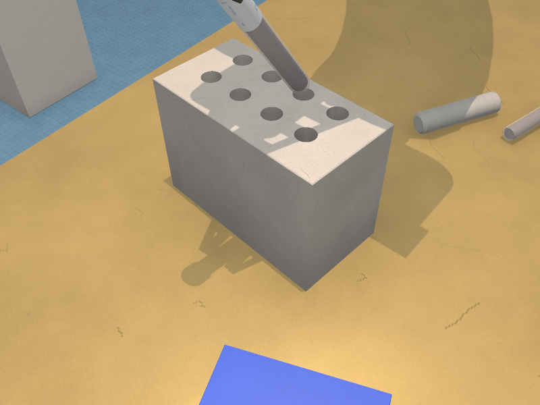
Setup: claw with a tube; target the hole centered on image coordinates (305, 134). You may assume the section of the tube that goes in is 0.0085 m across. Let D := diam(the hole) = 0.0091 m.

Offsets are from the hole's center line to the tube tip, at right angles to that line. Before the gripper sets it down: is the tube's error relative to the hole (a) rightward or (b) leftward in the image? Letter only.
b
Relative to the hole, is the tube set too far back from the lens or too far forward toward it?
Too far back from the lens, 20.4 mm.
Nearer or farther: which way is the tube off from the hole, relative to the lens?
Farther
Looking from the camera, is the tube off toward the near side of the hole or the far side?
Far side
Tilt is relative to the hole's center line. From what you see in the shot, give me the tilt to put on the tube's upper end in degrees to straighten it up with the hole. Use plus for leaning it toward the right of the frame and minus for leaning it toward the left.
21°
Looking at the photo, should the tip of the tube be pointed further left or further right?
It should be pointed further left.
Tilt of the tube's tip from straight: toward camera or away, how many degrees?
Away, 29°
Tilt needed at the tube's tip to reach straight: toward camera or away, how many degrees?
Toward, 29°
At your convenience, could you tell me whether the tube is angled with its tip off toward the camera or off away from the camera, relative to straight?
Away
